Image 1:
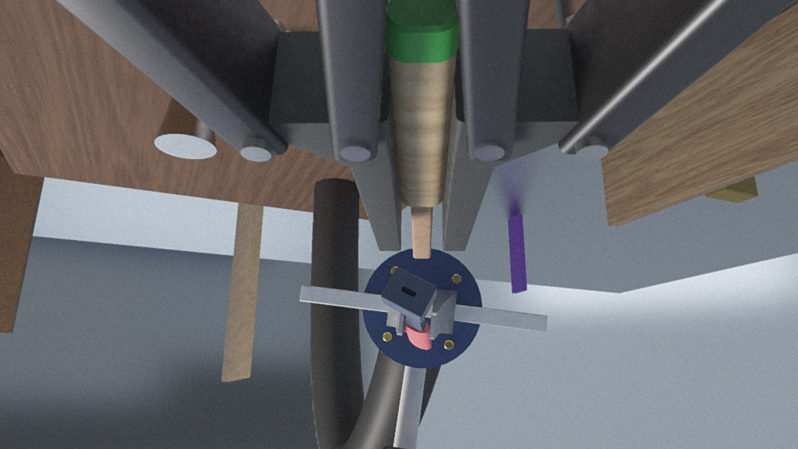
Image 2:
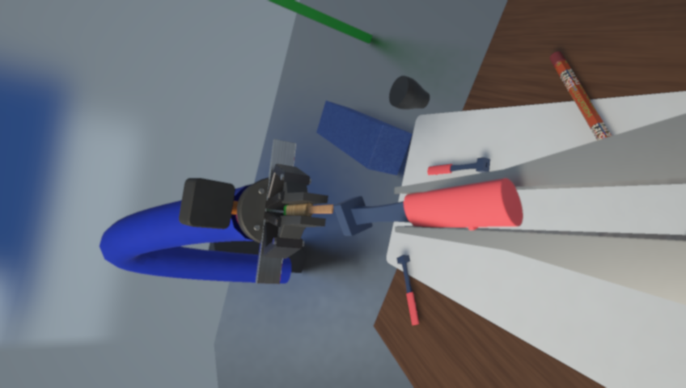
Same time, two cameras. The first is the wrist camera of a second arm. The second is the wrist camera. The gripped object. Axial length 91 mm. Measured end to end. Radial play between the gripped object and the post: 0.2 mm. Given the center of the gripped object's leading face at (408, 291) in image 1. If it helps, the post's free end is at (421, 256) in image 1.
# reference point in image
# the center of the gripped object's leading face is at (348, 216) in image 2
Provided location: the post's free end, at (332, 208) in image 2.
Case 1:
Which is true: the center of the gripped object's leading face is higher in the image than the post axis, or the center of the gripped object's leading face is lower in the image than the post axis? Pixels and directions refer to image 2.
Lower
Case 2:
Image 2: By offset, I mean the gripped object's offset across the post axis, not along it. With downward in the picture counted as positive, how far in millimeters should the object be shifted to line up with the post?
-4.0 mm
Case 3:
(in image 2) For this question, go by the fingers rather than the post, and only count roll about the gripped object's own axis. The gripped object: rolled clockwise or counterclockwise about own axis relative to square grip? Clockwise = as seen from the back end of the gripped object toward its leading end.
Counterclockwise
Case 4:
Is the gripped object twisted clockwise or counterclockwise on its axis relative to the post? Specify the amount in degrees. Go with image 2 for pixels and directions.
27.5° counterclockwise
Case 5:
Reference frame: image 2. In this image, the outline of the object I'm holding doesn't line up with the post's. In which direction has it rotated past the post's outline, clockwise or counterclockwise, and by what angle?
Counterclockwise, 27.5°.
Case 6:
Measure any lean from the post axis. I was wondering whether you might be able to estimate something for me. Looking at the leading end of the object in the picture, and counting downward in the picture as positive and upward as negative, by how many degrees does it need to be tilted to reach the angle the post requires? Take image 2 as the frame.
-2.3°
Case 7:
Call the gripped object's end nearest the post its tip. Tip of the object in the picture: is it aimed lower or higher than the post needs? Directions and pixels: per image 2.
lower
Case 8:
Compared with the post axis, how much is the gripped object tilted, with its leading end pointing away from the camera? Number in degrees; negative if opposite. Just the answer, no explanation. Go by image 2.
-0.6
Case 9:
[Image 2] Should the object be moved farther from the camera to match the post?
Yes
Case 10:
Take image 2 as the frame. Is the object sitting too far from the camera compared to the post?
No
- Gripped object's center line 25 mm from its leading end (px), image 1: (412, 309)
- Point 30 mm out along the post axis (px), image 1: (421, 285)
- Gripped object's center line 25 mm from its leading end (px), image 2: (374, 214)
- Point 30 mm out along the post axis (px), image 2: (356, 207)
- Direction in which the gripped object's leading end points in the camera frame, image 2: [-0.41, 0.09, 0.91]
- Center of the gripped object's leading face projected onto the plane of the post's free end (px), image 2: (327, 216)
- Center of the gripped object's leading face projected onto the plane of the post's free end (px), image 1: (406, 264)
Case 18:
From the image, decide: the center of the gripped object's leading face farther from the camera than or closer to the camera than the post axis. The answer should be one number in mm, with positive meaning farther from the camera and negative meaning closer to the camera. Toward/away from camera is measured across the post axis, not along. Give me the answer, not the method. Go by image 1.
-2.5
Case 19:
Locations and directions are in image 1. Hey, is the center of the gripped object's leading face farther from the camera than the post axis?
No
